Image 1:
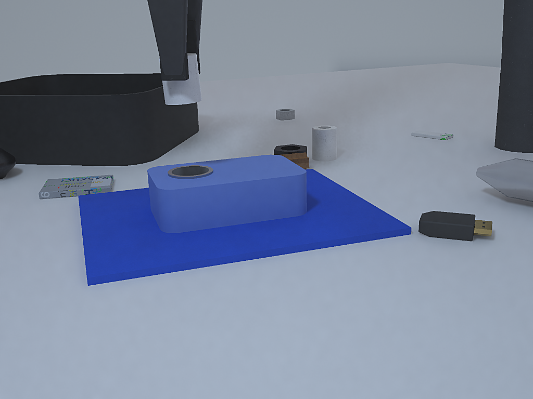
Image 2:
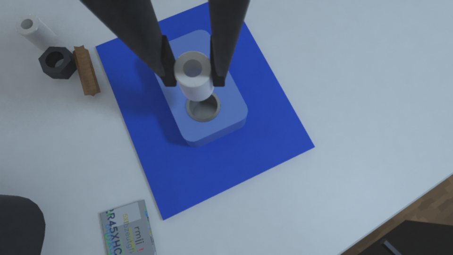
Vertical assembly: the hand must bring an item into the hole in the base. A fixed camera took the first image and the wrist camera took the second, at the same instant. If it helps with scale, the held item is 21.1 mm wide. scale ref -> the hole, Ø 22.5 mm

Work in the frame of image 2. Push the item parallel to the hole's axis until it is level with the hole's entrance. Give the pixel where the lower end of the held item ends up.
(203, 106)

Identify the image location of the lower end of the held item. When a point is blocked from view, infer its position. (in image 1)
(183, 101)

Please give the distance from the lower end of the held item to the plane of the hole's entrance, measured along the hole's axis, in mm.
41.2 mm

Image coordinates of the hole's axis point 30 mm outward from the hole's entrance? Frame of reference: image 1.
(187, 121)

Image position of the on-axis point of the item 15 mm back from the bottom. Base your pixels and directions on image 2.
(194, 76)

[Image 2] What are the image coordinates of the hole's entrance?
(203, 105)

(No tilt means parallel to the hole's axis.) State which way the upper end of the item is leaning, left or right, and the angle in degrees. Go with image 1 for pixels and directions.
Left, 3.2 degrees

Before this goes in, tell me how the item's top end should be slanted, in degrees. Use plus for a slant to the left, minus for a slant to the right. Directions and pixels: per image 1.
-3.2°

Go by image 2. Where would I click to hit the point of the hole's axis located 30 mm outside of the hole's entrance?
(199, 90)

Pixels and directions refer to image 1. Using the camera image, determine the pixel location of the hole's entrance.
(190, 170)

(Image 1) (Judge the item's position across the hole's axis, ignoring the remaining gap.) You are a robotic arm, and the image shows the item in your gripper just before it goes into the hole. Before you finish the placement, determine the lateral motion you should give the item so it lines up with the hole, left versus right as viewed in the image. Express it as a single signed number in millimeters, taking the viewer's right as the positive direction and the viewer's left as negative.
+1.2 mm

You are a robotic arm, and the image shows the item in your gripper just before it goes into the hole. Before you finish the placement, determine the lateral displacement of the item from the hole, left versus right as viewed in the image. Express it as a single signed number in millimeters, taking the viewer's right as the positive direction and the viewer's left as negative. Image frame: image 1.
-1.2 mm

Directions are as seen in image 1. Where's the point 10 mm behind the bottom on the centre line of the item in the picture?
(181, 84)

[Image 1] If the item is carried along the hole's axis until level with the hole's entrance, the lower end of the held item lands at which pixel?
(188, 170)

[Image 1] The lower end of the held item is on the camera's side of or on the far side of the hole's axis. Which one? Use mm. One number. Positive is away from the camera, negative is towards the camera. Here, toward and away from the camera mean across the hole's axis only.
+0.5

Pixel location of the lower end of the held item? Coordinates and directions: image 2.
(197, 85)
